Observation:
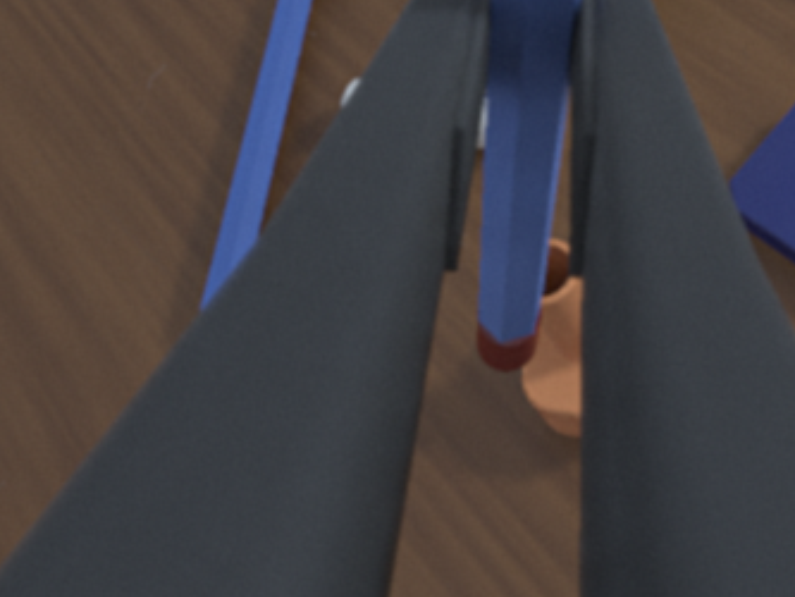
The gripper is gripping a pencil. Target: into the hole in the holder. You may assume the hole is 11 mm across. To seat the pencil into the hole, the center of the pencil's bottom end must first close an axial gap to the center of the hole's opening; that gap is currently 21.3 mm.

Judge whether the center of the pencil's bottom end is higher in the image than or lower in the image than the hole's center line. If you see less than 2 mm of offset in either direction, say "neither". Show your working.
Bottom at (507, 343), hole at (544, 270)
Gap along the axis ≈ 21.3 mm
Pushed straight in, it lands at (541, 386)
Its miss has a component of 116.7 px down in the image
Scale that way ≈ 5.18 px/mm
Offset = 116.7 / 5.18 = 22.5 mm
So: Lower

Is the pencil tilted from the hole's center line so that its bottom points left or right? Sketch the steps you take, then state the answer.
Bottom at (507, 343)
50 mm back along its center line: (519, 205)
If it were straight, that would be at (400, 208)
The difference has a component of 112.9 px right
At about 6.92 px/mm, that's 112.9 / 6.92 = 16.3 mm
Its tail end leans asin(16.3 / 50) = 19° that way, so its bottom points left
So: Left
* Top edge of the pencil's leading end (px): (509, 319)
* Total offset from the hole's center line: 22.6 mm
